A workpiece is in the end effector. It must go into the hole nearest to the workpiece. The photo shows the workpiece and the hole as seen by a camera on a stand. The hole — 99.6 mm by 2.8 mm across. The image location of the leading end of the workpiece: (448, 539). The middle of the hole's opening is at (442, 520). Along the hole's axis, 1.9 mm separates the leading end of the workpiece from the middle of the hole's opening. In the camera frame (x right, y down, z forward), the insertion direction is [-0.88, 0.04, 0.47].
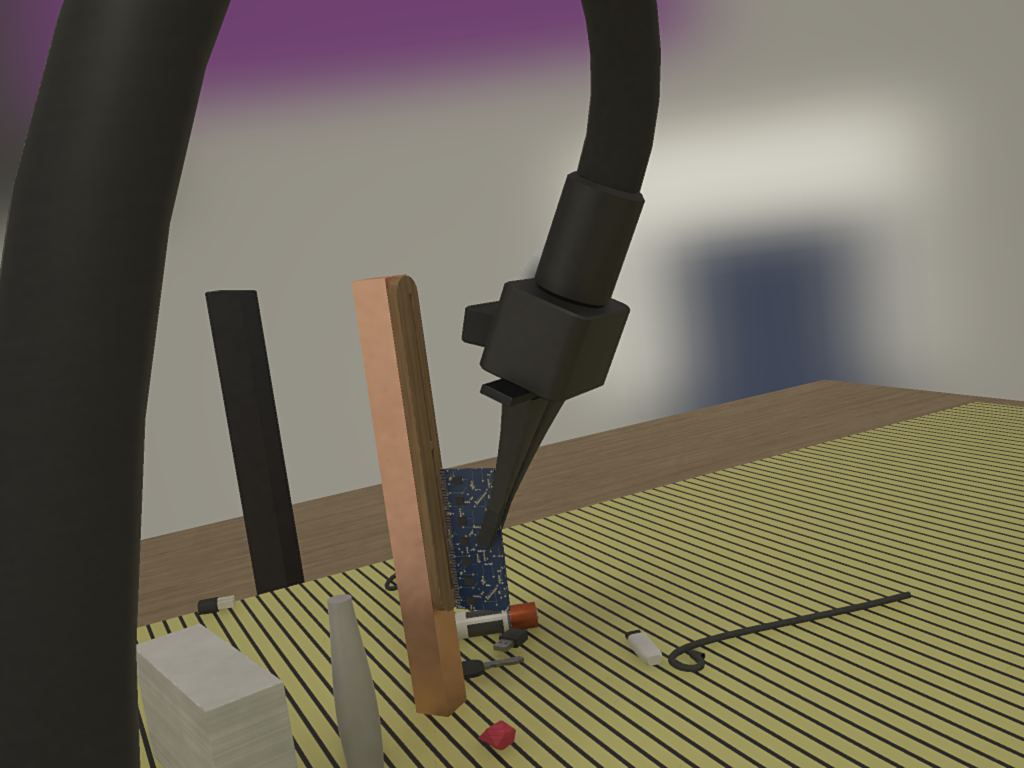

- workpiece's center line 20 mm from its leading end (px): (474, 539)
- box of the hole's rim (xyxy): [432, 451, 453, 588]
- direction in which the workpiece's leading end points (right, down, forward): [-0.91, 0.05, 0.42]
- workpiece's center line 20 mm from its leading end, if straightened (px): (473, 540)
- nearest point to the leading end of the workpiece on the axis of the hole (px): (445, 520)
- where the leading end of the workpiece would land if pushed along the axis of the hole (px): (445, 539)
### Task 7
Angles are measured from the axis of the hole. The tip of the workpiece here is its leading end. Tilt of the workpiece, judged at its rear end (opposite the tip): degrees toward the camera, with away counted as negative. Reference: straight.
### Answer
-3°
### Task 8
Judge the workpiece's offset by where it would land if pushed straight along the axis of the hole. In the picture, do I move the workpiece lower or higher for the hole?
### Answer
Move it higher in the picture.
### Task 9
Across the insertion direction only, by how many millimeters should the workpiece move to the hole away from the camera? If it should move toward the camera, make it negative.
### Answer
-5 mm
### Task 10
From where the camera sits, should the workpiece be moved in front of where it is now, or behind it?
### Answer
in front
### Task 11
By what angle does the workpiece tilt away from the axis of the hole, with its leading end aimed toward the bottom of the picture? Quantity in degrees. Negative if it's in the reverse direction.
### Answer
1
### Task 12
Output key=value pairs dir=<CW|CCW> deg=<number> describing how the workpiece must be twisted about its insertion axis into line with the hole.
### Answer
dir=CCW deg=2
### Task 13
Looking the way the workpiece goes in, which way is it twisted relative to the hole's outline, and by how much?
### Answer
Clockwise, 2°
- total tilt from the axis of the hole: 3 degrees
